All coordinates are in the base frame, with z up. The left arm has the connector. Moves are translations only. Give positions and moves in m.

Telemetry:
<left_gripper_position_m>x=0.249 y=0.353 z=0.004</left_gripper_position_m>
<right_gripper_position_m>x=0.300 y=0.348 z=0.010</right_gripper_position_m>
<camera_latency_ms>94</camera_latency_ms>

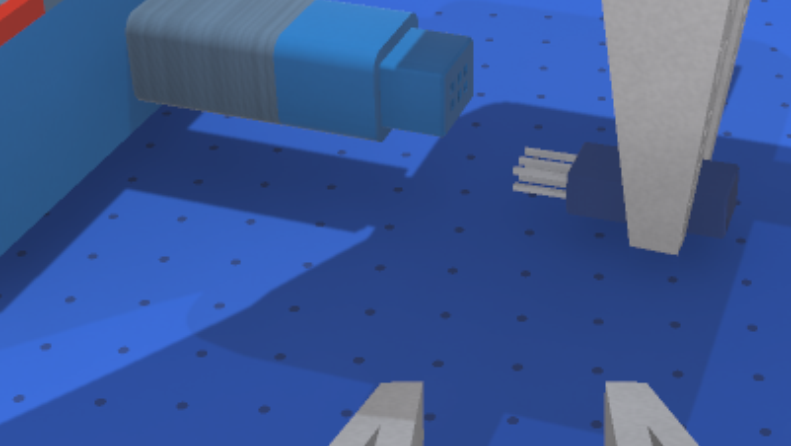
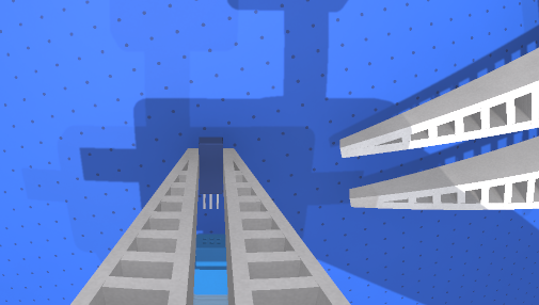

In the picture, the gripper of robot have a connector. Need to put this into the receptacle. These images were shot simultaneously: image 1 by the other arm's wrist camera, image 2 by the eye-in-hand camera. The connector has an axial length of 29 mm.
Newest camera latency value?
94 ms
